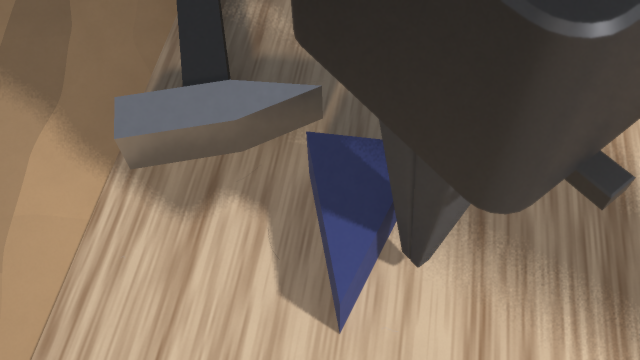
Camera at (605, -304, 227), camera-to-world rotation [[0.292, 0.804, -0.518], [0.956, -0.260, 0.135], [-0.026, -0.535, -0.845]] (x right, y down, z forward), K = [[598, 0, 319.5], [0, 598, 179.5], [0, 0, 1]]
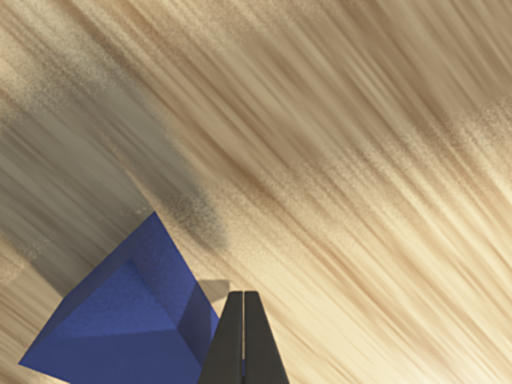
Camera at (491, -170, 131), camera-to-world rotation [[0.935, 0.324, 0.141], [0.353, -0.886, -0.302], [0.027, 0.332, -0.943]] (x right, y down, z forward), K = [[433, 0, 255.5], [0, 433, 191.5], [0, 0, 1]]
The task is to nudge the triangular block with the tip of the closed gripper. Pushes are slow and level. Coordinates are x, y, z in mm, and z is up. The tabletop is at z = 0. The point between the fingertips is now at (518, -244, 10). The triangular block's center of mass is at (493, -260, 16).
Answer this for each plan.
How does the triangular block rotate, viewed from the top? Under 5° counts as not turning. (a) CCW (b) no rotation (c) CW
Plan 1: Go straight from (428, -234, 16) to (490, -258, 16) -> b
